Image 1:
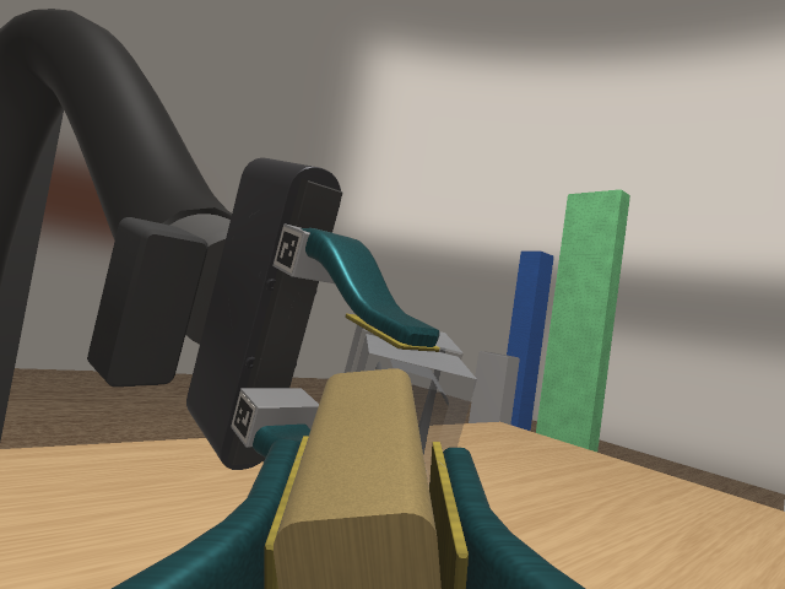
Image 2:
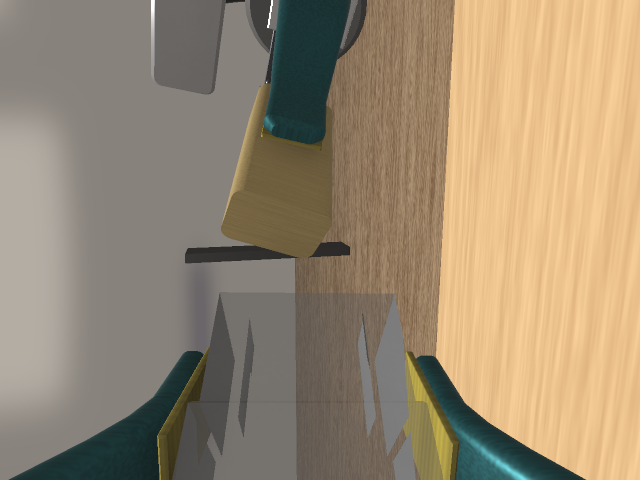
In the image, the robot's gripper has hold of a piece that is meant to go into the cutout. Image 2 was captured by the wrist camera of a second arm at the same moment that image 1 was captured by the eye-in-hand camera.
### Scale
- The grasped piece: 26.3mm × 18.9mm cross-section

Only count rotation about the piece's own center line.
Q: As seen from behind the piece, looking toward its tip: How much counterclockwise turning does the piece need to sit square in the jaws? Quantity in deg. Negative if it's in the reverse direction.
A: -7.9

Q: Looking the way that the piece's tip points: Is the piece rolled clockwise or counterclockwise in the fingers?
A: Counterclockwise

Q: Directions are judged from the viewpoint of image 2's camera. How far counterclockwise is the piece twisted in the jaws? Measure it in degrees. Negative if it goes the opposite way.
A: -7.9
